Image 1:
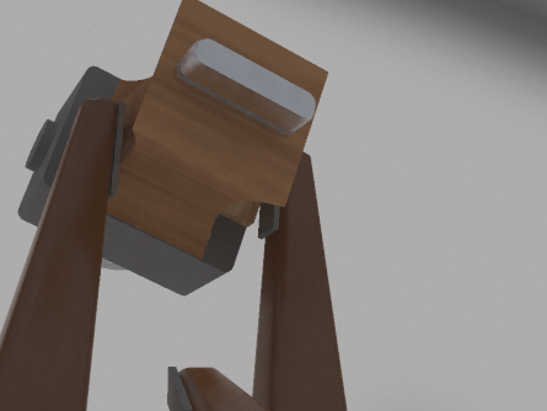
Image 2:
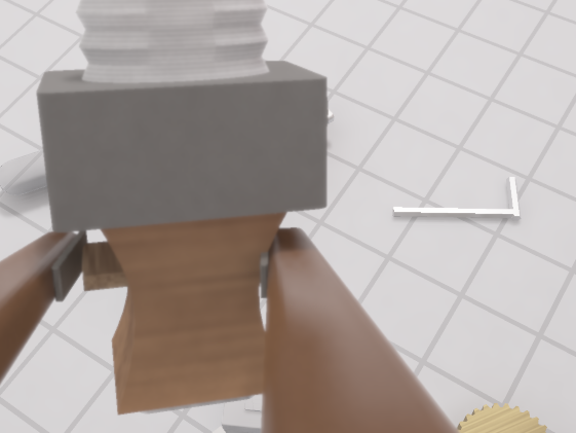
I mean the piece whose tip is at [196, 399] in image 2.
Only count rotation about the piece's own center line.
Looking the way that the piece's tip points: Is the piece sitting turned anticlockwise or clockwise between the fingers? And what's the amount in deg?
14 deg anticlockwise
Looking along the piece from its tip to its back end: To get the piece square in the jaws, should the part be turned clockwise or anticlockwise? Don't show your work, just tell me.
anticlockwise
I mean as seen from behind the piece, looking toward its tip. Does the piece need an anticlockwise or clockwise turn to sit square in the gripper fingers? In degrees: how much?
14 deg clockwise
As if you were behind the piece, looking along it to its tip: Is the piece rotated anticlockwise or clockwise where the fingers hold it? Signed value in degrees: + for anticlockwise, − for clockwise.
14
